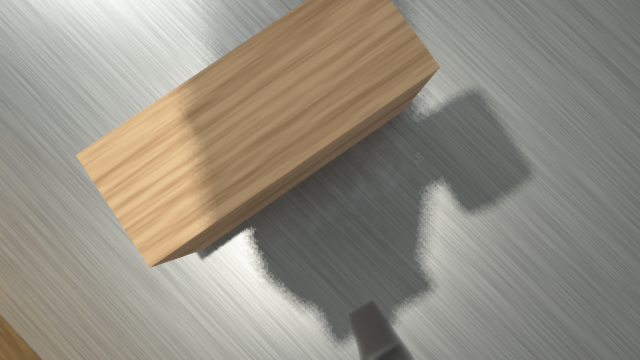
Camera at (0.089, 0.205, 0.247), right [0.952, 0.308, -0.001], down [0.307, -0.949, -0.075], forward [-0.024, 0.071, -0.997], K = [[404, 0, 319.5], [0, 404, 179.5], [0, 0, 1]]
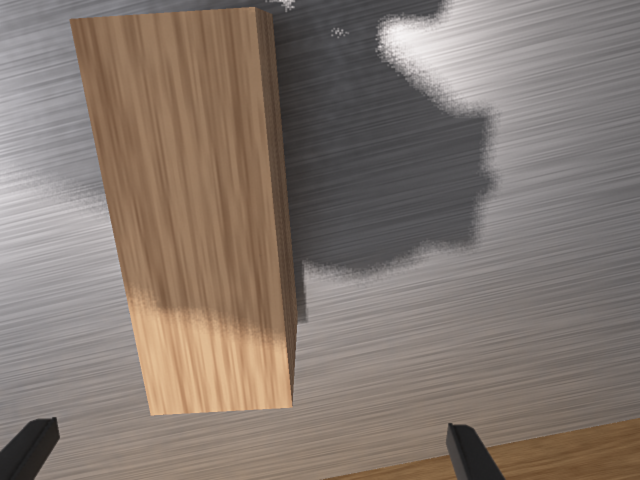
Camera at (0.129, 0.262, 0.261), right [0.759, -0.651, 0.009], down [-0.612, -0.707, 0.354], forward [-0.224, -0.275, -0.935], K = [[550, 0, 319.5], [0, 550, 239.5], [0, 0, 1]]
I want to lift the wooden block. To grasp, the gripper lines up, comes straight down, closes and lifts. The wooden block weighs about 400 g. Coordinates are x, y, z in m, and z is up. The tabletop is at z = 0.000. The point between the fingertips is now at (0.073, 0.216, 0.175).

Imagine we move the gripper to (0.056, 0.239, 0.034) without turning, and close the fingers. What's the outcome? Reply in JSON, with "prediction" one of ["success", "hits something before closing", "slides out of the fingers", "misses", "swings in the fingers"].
{"prediction": "success"}

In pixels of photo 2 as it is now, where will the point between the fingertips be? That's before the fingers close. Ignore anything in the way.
(221, 194)

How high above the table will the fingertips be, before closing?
0.034 m

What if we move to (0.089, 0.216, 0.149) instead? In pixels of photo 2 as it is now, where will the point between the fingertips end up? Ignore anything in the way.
(314, 316)
